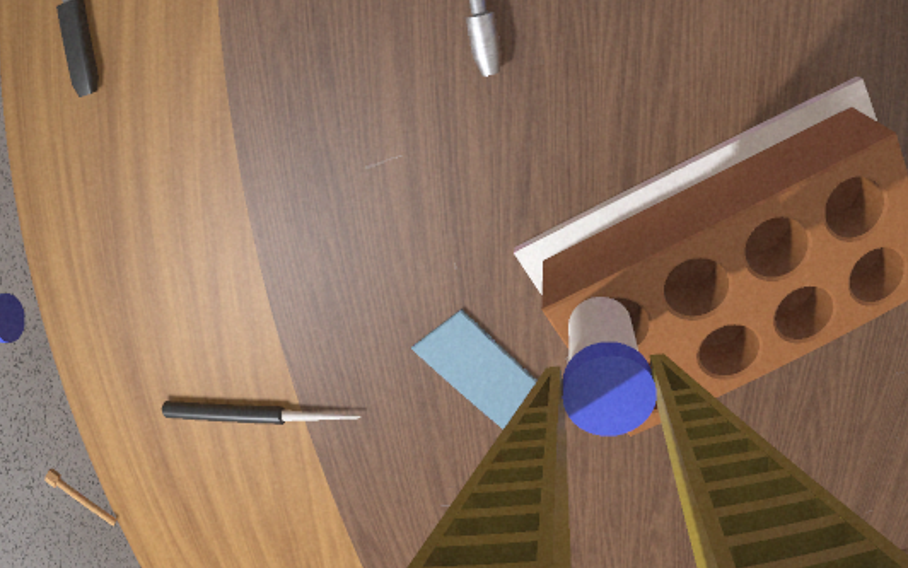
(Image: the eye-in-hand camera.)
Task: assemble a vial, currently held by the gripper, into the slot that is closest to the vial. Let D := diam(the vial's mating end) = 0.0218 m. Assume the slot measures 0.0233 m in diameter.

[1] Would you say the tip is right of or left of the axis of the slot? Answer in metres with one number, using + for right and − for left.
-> -0.0058
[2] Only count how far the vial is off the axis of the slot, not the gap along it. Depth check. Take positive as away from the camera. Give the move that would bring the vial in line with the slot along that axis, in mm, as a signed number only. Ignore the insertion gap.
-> +3.4
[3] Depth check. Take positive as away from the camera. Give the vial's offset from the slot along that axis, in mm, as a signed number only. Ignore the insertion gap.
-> -3.4
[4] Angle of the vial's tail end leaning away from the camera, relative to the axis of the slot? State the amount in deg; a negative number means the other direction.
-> -8
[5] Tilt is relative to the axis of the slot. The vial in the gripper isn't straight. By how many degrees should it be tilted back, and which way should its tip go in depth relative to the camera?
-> 8°, tip toward the camera
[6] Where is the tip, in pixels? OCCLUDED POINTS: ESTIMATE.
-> [599, 324]
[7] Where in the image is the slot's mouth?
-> [616, 328]
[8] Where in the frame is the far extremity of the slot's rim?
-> [620, 354]
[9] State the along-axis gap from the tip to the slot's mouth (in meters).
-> 0.0016
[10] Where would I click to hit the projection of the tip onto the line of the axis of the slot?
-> [617, 330]
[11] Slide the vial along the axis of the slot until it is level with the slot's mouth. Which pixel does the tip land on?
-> [599, 322]
